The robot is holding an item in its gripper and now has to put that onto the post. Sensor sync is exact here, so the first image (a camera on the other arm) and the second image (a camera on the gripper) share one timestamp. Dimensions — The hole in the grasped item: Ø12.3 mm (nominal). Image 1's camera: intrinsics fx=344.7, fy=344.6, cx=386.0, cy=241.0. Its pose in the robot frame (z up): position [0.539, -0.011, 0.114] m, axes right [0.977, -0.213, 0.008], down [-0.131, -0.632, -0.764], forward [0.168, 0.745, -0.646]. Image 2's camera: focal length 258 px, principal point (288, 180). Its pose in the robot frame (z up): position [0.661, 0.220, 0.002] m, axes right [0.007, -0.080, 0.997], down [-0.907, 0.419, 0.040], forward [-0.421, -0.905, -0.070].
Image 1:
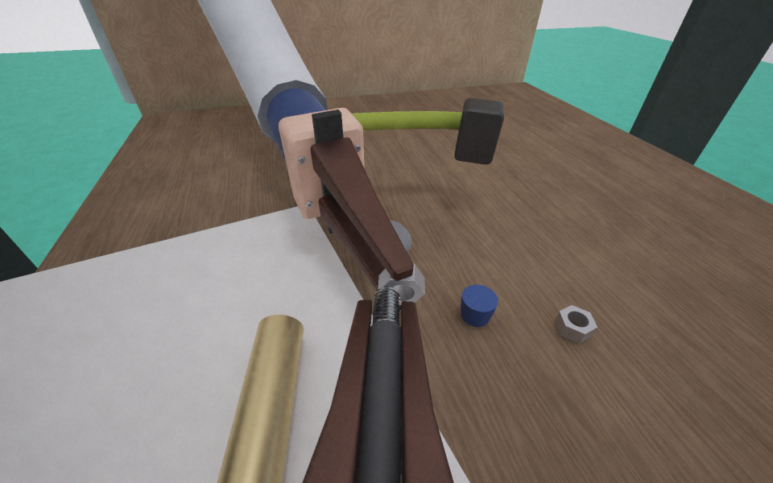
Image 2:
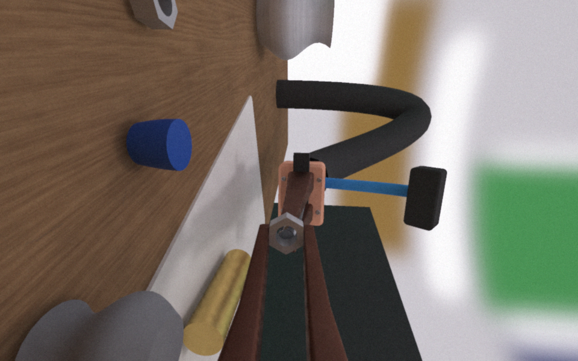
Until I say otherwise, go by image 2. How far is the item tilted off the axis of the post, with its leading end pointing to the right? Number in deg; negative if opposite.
-7

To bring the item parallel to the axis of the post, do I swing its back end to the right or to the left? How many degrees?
Left, 7°

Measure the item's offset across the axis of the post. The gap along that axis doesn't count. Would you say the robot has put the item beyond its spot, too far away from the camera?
No

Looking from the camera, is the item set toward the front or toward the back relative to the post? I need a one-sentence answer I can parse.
It is set toward the front.
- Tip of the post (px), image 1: (387, 295)
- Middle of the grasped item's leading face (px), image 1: (401, 293)
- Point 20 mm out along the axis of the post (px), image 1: (388, 266)
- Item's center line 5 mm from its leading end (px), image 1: (401, 284)
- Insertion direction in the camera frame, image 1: [-0.04, 0.61, -0.79]
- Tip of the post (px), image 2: (286, 239)
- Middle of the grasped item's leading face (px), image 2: (286, 229)
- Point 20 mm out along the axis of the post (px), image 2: (281, 253)
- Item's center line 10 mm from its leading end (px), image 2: (286, 236)
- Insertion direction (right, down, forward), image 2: [0.12, -0.18, 0.98]
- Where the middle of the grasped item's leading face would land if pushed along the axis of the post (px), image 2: (286, 228)
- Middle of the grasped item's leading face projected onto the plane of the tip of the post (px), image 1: (401, 295)
